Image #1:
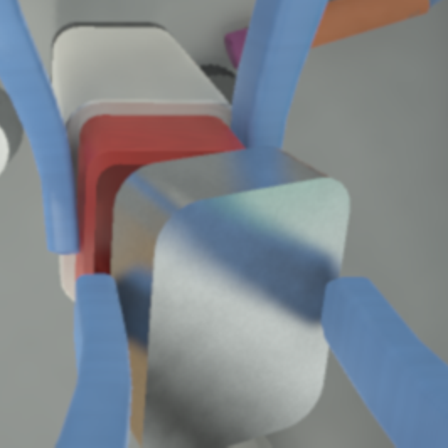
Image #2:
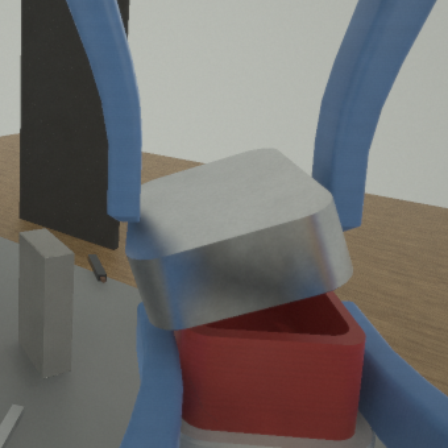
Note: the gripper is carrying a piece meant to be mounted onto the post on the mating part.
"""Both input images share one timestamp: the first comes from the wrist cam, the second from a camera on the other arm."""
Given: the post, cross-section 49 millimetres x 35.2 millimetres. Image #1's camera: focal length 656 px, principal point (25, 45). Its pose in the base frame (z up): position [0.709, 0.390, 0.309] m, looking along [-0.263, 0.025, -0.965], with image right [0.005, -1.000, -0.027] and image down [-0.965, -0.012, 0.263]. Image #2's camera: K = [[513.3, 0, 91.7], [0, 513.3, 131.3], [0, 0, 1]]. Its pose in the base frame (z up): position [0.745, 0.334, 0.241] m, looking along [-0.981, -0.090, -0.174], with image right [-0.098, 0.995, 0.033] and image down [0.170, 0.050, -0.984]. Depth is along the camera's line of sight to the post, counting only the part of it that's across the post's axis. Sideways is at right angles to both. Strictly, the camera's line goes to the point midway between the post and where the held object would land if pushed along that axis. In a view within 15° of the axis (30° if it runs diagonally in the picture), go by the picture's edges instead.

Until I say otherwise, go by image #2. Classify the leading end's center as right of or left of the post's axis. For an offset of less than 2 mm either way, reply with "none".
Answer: left

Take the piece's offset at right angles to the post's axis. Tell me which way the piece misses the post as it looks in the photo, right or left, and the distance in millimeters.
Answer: Left, 5 millimeters

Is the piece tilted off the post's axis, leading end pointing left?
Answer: no

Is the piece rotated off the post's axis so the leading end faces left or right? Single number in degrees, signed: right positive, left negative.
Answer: +19.3
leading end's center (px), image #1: (199, 277)
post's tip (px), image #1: (166, 257)
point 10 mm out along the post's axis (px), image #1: (177, 286)
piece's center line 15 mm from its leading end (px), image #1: (247, 324)
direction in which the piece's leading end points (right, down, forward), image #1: [-0.33, -0.25, 0.91]
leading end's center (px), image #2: (230, 252)
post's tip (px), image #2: (251, 281)
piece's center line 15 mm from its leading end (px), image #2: (211, 193)
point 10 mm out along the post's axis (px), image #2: (254, 241)
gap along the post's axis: 7 mm
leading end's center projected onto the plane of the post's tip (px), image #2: (228, 279)
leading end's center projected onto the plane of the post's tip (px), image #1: (191, 258)

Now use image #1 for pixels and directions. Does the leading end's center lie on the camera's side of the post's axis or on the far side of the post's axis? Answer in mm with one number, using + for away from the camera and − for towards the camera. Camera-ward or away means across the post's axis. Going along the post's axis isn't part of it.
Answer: +2
